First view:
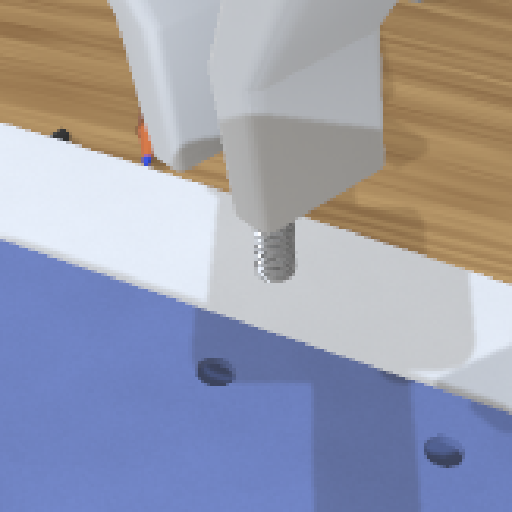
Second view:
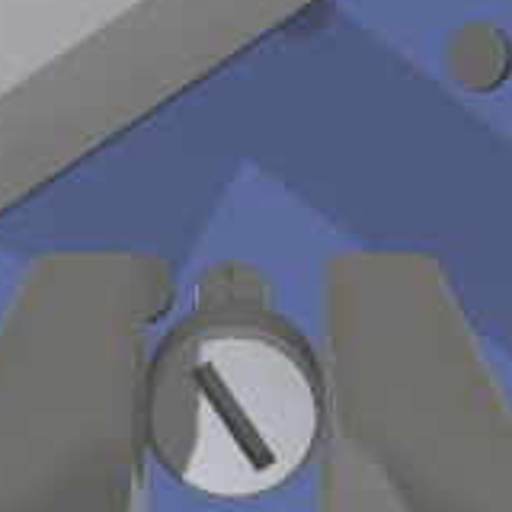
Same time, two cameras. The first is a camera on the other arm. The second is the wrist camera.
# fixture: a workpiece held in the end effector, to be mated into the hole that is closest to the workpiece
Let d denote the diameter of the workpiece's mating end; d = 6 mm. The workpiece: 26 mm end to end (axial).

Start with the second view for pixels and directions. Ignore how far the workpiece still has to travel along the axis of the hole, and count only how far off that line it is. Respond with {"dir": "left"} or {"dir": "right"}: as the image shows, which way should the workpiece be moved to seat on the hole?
{"dir": "left"}

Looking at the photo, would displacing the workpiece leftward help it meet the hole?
Yes

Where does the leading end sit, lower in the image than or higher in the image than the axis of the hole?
higher

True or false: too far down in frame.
False

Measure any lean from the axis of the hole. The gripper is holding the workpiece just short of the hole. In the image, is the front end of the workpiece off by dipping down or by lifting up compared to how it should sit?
up

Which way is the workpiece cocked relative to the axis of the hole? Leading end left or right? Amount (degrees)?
right, 9°
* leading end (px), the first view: (275, 271)
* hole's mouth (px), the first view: (216, 371)
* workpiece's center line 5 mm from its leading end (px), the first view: (275, 242)
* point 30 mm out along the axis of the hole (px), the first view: (235, 224)
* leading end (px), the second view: (233, 296)
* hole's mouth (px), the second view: (139, 290)
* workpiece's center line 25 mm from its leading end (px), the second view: (233, 410)
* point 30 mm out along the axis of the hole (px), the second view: (180, 379)
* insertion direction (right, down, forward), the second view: [-0.15, -0.07, 0.99]
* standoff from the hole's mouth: 0.0232 m
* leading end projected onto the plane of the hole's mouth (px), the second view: (194, 239)
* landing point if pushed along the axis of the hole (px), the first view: (257, 381)

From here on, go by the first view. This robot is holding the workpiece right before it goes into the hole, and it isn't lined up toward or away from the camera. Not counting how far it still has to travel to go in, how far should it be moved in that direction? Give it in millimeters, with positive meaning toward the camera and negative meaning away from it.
-0.8 mm
